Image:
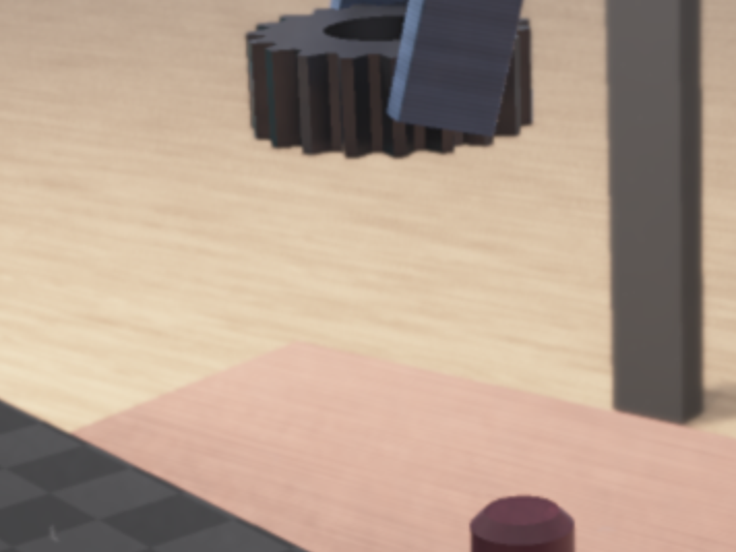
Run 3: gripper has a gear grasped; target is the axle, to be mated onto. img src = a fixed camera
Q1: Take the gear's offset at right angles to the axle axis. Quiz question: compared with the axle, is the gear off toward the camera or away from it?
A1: Away from it

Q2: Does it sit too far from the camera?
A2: Yes.

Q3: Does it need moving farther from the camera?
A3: No.

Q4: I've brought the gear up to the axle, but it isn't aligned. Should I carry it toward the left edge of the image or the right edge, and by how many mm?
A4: The right edge, 14.3 mm
